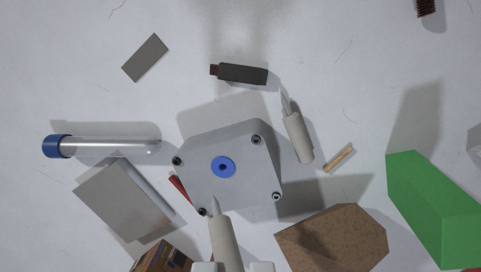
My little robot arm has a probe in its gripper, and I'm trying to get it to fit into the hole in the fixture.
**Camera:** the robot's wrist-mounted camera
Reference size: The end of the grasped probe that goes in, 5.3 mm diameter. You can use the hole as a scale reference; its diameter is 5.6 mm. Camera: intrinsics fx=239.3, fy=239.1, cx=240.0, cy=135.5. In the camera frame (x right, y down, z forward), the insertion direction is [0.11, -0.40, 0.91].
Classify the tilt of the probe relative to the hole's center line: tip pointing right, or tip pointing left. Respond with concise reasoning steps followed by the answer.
Tip at [212, 194]
30 mm back along its center line: [222, 235]
If it were straight, that would be at [200, 229]
The difference has a component of 22.7 px right
At about 1.82 px/mm, that's 22.7 / 1.82 = 12.5 mm
Its rear end leans asin(12.5 / 30) = 25° that way, so its tip points left
So: left
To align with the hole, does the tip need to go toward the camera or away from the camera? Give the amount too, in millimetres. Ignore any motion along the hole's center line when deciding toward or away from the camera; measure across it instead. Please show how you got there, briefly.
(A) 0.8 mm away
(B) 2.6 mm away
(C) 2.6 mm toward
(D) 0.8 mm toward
Tip at [212, 194], hole at [222, 167]
Gap along the axis ≈ 29.6 mm
Pushed straight in, it lands at [221, 170]
Its miss has a component of 2.9 px away from the camera
Scale that way ≈ 1.1 px/mm
Offset = 2.9 / 1.1 = 2.6 mm
So: C
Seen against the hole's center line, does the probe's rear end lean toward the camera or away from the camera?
away
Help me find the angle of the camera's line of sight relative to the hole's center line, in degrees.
33
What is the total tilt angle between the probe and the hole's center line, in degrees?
25
